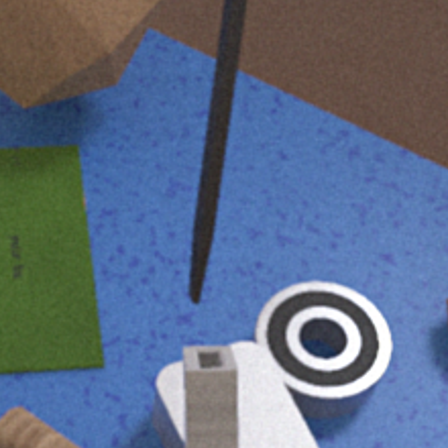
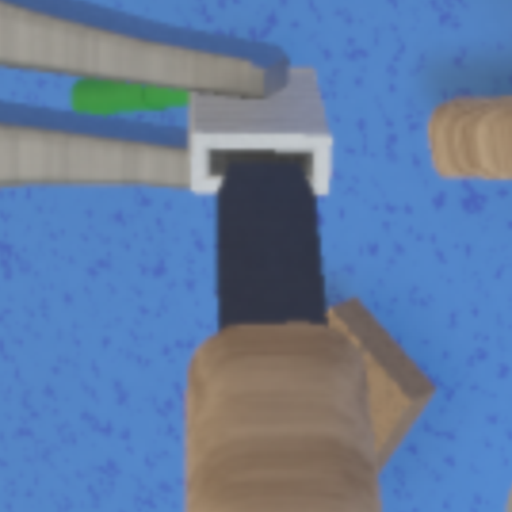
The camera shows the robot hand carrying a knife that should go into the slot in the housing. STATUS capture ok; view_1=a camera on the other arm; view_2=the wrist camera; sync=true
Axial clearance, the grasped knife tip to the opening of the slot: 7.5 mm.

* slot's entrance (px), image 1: x=209, y=357
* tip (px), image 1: x=193, y=298
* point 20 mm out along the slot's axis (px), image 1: x=207, y=195
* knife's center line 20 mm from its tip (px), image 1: x=216, y=132
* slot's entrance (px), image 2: x=261, y=163
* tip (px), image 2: x=263, y=166
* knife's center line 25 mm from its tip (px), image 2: x=269, y=280
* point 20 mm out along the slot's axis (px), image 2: x=269, y=221
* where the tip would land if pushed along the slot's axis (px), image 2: x=260, y=146
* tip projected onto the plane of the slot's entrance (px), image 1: x=194, y=358
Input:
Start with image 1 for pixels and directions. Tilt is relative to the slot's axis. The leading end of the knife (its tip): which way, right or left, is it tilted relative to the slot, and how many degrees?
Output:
Left, 8.8°
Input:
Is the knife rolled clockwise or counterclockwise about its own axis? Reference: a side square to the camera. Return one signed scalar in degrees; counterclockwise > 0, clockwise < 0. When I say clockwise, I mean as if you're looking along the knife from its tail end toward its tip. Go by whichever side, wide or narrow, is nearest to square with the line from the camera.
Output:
5.7
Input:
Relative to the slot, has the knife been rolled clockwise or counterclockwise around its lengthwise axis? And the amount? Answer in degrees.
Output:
2.6° counterclockwise
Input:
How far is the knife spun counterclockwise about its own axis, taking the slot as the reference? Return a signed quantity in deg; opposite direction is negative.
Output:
2.6
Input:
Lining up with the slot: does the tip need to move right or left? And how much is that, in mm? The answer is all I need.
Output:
1.9 mm right
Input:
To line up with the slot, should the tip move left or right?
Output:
right
